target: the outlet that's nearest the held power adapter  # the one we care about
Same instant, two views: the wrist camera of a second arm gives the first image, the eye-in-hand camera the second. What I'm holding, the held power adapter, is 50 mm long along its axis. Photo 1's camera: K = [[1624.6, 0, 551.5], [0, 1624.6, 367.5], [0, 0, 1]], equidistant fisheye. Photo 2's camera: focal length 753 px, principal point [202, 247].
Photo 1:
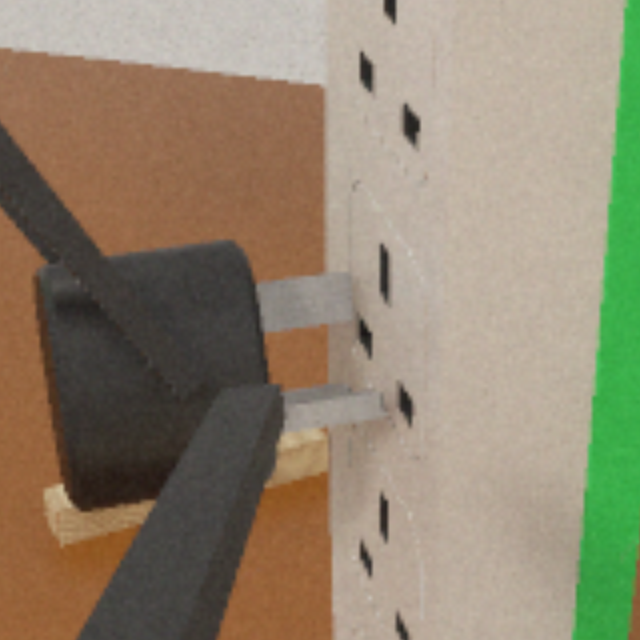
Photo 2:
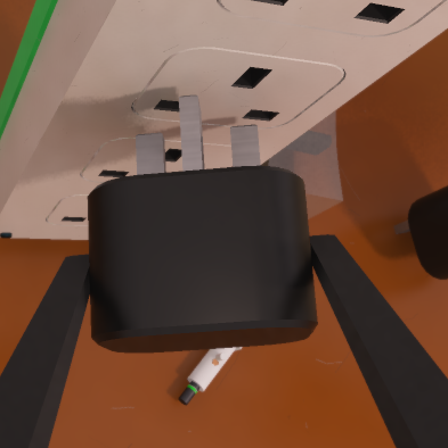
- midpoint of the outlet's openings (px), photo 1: [385, 317]
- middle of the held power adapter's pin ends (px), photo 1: [355, 340]
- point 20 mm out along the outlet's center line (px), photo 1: [261, 335]
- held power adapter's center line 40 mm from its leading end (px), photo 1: [113, 377]
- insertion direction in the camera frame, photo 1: [0.92, -0.14, 0.35]
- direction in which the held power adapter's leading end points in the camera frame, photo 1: [0.93, -0.15, 0.34]
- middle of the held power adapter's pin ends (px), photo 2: [193, 116]
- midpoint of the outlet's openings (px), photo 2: [235, 93]
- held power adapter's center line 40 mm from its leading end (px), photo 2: [204, 293]
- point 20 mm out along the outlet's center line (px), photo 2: [243, 180]
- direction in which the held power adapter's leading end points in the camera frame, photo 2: [-0.06, -0.97, 0.22]
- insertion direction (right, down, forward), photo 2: [-0.07, -0.97, 0.23]
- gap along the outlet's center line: 2.7 mm
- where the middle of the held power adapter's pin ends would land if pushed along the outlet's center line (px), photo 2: [192, 104]
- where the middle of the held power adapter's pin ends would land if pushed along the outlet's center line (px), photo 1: [371, 338]
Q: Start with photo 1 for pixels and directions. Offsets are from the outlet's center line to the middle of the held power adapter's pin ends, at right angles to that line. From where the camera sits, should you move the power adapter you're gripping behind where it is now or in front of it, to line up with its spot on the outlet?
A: In front
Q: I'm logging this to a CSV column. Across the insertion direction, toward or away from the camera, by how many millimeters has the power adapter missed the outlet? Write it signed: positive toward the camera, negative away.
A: -10.0
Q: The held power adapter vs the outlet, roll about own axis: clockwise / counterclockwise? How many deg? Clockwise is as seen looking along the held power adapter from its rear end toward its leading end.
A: counterclockwise, 27 degrees
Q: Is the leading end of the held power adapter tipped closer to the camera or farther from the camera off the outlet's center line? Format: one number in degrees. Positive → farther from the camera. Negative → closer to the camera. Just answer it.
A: -1
